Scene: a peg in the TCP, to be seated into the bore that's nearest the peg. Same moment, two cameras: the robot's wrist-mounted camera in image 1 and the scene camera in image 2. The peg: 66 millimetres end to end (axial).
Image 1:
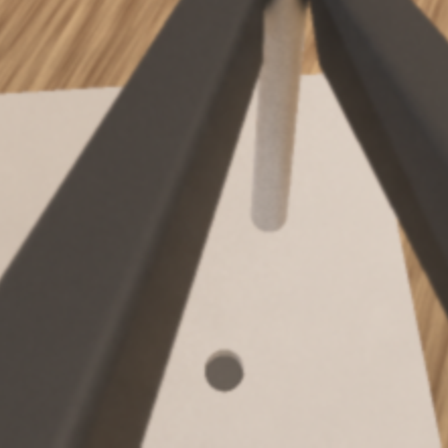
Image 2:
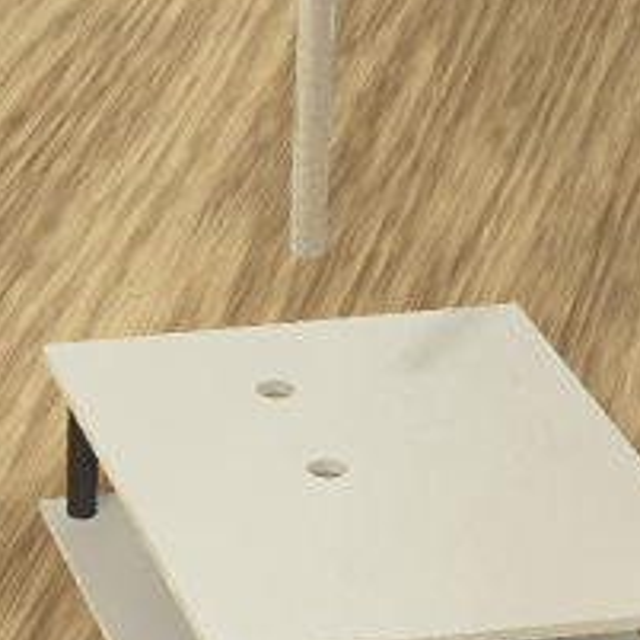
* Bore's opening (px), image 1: (224, 370)
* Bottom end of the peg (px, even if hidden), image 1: (268, 216)
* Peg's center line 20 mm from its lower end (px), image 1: (275, 136)
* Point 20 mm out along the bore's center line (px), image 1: (226, 310)
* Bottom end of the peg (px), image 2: (306, 252)
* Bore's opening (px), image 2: (327, 468)
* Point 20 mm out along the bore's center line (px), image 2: (332, 346)
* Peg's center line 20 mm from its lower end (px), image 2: (312, 123)
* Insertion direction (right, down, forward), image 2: [0.02, 0.91, 0.41]
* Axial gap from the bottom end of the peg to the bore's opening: 37.6 mm
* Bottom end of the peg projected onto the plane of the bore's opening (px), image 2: (297, 485)
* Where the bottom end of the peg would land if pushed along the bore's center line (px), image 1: (259, 337)

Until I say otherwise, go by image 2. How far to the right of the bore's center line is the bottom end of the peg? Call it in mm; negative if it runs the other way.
-4.3

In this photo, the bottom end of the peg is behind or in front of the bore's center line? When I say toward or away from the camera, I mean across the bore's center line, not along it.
In front

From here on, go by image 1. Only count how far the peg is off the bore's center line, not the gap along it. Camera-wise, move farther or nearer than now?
Nearer

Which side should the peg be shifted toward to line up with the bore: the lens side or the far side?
the lens side
